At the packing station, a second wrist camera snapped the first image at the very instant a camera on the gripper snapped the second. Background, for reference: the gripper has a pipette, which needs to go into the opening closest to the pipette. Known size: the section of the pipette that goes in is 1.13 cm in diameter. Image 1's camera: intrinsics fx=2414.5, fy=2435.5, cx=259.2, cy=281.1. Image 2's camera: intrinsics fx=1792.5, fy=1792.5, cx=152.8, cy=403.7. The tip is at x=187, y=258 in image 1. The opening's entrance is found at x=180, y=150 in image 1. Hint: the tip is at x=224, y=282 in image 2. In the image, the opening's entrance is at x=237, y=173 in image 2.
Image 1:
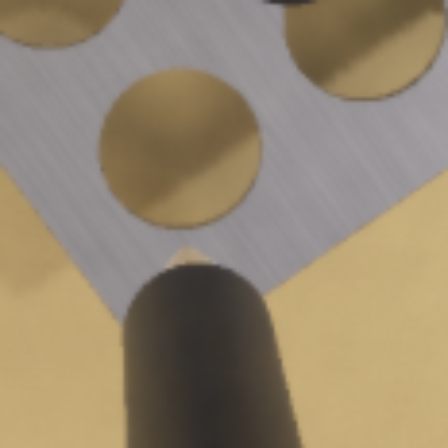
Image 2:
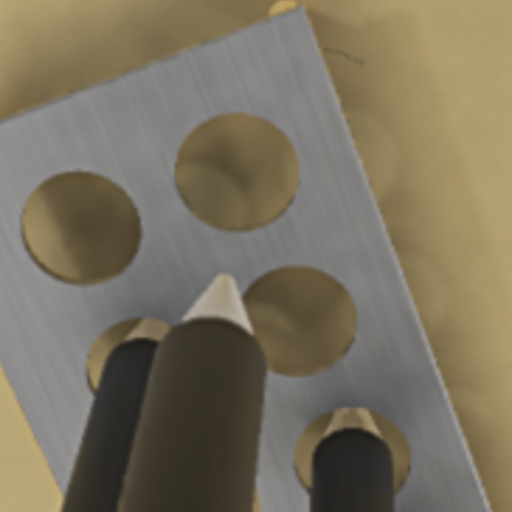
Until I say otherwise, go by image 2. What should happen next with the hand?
It's lined up and straight, so guide it straight in.
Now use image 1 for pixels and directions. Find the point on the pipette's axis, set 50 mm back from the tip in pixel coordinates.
x=211, y=434
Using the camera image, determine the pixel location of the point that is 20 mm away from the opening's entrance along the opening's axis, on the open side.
x=187, y=193
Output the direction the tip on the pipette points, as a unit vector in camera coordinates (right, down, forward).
[-0.06, -0.26, 0.96]
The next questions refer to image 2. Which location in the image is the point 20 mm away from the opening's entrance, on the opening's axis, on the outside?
x=228, y=220
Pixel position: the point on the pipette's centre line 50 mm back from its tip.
x=191, y=475
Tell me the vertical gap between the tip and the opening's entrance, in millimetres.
43.1 mm
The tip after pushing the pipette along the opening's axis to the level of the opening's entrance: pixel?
x=243, y=171
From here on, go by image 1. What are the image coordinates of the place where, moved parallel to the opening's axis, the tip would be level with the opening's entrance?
x=173, y=155
